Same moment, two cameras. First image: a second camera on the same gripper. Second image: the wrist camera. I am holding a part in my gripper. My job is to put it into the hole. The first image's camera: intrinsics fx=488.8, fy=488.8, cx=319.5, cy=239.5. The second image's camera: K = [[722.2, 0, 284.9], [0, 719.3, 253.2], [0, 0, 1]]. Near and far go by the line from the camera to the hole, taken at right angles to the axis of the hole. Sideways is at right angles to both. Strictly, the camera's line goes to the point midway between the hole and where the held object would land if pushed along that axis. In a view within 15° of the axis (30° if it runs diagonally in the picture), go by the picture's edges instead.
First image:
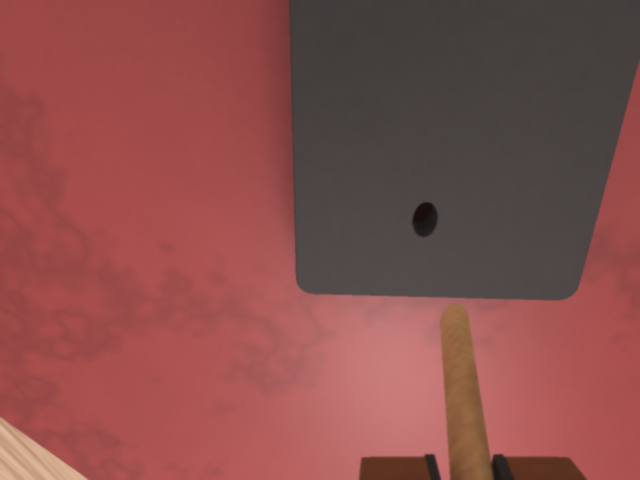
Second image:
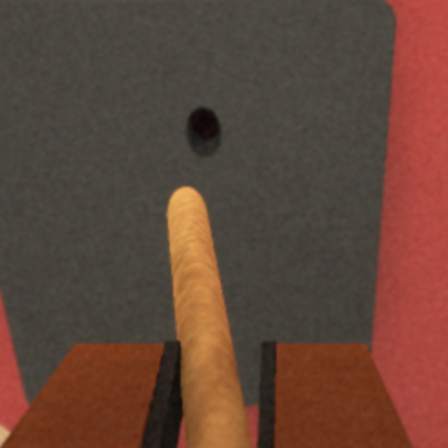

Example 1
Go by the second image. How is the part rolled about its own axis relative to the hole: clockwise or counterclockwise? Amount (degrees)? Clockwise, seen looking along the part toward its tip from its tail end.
0°
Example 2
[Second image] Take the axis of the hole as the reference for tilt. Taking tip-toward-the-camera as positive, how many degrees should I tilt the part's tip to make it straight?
3 degrees
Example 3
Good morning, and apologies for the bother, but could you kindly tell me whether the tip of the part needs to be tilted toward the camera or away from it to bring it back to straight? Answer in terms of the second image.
Toward
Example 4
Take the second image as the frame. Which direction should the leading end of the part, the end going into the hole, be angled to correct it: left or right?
right
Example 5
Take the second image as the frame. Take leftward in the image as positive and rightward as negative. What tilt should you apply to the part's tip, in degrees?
-7°
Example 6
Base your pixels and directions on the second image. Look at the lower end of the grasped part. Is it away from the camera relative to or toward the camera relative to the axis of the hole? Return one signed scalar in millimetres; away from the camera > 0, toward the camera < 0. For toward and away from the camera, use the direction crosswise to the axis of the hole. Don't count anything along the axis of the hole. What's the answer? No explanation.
-3
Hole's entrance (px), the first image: (425, 219)
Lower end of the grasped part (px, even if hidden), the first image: (454, 320)
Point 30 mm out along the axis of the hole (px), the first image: (451, 292)
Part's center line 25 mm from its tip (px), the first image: (468, 450)
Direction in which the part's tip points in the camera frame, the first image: [0.18, -0.45, 0.88]
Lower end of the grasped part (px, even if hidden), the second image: (187, 215)
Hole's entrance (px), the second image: (203, 133)
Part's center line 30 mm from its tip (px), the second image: (210, 383)
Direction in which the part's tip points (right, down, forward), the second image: [-0.18, -0.48, 0.86]
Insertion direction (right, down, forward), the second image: [-0.05, -0.50, 0.86]
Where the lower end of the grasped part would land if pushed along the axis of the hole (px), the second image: (202, 114)
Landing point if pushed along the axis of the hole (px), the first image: (424, 232)
